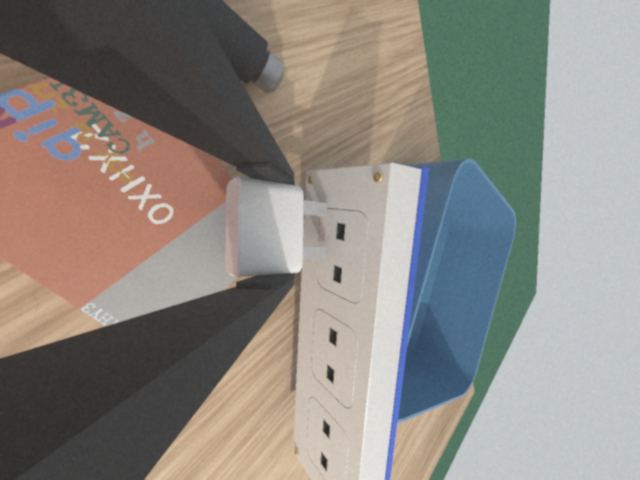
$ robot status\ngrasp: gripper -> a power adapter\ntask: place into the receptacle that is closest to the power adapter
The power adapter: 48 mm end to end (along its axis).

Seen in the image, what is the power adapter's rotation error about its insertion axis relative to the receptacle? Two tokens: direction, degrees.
anticlockwise 9

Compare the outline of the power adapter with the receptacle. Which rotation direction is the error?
Counterclockwise

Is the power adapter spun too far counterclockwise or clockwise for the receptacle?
Counterclockwise

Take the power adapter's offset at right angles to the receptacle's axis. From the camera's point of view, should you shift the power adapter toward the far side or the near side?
The near side

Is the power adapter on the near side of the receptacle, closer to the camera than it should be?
No

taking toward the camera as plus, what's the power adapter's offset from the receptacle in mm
-6.7 mm

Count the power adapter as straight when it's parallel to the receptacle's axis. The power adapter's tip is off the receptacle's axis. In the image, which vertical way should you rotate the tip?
Up

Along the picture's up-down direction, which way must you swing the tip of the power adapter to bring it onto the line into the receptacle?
Upward

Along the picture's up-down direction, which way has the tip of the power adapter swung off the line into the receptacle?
Downward

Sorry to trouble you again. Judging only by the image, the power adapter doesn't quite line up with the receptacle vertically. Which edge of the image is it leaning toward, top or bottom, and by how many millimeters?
Top, 11.9 mm

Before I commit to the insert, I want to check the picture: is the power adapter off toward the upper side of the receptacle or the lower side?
It's off toward the upper side in the picture.

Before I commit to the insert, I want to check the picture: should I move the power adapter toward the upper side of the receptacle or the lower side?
Move it toward the lower side in the picture.
